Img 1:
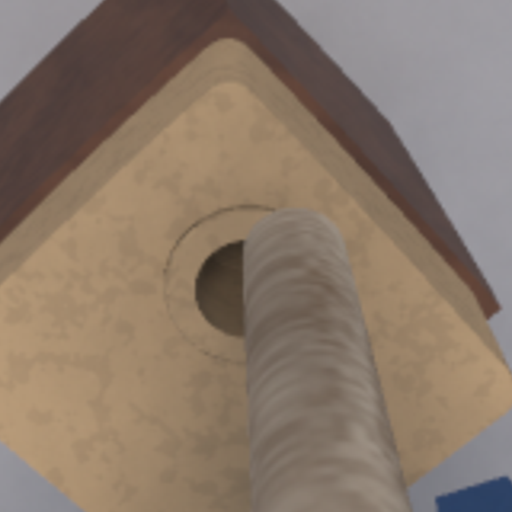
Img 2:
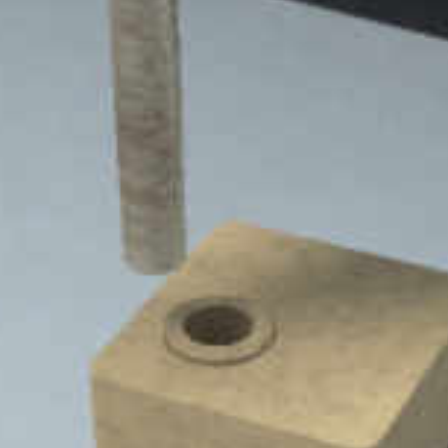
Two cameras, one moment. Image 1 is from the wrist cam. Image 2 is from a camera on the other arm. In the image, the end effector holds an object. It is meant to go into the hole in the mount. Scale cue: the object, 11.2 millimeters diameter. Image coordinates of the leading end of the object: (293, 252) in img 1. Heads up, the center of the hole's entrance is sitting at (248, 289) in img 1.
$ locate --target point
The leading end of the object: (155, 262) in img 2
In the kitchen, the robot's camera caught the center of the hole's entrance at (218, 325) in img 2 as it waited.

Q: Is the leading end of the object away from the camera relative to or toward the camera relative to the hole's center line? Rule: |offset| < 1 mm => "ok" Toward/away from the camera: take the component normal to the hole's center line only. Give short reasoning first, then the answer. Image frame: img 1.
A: Img 1: tip at (293, 252), hole at (248, 289)
Img 2: tip at (155, 262), hole at (218, 325)
Let g be the gap along the axis, d the offset away from img 1's camera, and s the offset to the right in img 1
s ≈ 5.7 mm
In img 1 it looks -3.8 mm out along the axis: 0.38 g + 0.92 d - 0.05 s = -3.8
In img 2 it looks 11.5 mm out along the axis: 0.82 g + 0.26 d + 0.51 s = 11.5
Solving: g = 13.5 mm, d = -9.4 mm
=> Toward
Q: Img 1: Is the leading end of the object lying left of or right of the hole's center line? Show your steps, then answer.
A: Tip at (293, 252), hole at (248, 289)
Gap along the axis ≈ 13.4 mm
Pushed straight in, it lands at (287, 212)
Its miss has a component of 47.2 px right
Scale that way ≈ 8.33 px/mm
Offset = 47.2 / 8.33 = 5.7 mm
=> Right
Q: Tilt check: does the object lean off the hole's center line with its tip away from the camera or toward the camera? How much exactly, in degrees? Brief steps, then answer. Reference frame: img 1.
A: Tip at (293, 252)
30 mm back along its center line: (311, 376)
If it were straight, that would be at (314, 376)
The difference has a component of 0.2 px away from the camera
At about 10.37 px/mm, that's 0.2 / 10.37 = 0.0 mm
Its rear end leans asin(0.0 / 30) = 0° that way
=> 0 degrees
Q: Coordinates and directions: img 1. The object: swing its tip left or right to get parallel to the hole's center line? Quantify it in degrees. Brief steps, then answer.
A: Tip at (293, 252)
30 mm back along its center line: (311, 376)
If it were straight, that would be at (314, 376)
The difference has a component of 2.4 px left
At about 11.66 px/mm, that's 2.4 / 11.66 = 0.2 mm
Its rear end leans asin(0.2 / 30) = 0° that way
=> 0 degrees
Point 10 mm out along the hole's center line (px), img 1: (250, 323)
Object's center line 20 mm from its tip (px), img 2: (150, 163)
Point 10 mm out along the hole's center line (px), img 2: (217, 279)
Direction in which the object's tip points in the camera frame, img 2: [-0.01, 0.78, 0.62]
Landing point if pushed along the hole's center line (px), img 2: (158, 324)
